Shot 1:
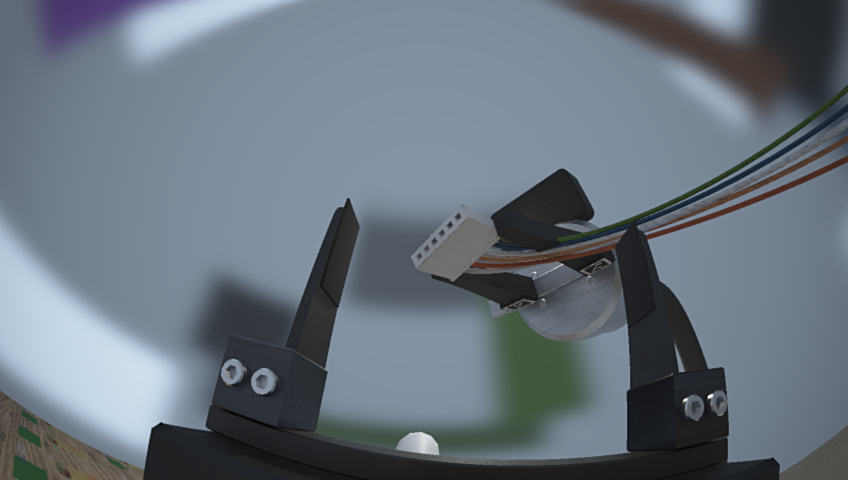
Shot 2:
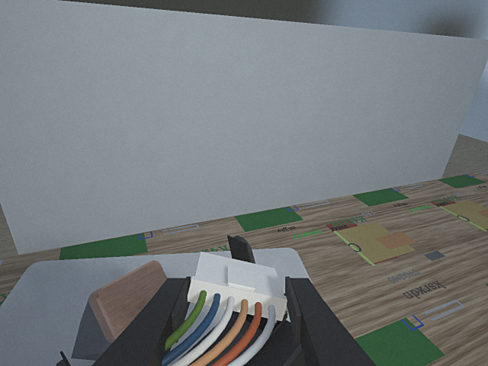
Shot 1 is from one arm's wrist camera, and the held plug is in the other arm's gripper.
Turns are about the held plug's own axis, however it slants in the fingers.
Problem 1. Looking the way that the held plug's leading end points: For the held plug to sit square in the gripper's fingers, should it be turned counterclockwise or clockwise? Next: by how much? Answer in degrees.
Counterclockwise, 15°

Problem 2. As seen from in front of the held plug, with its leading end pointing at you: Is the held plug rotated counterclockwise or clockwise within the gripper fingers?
Counterclockwise

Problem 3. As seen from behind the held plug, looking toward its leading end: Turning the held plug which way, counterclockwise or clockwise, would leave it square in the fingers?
Counterclockwise
